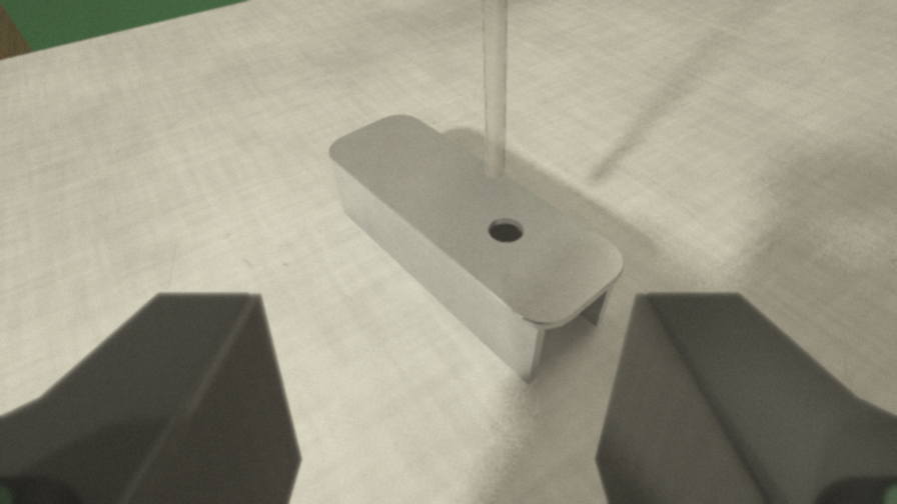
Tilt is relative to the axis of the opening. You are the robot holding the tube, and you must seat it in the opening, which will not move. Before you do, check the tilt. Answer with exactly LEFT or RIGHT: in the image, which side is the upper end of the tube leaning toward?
LEFT
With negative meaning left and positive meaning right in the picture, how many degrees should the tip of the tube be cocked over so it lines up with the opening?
-2.1°
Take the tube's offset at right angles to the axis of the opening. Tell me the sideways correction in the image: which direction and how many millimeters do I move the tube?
Right, 3.6 mm
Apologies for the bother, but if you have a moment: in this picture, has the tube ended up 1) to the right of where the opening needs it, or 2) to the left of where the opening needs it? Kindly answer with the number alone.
2
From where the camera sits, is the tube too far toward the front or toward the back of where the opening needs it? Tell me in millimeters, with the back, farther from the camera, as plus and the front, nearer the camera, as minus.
-1.3 mm
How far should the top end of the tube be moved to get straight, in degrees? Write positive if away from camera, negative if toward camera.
+4.4°
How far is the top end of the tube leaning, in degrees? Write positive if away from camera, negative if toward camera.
-4.4°
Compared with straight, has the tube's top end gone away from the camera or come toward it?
Toward
